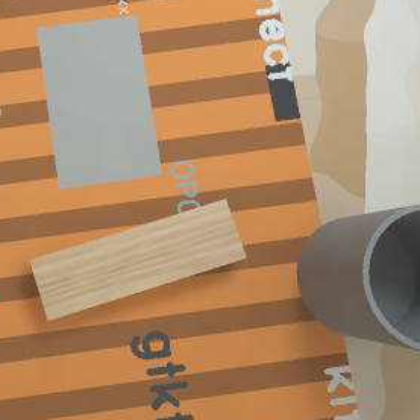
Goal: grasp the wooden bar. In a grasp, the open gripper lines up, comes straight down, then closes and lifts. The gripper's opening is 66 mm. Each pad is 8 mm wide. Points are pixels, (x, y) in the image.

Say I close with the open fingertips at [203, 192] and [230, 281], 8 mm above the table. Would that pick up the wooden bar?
Yes.
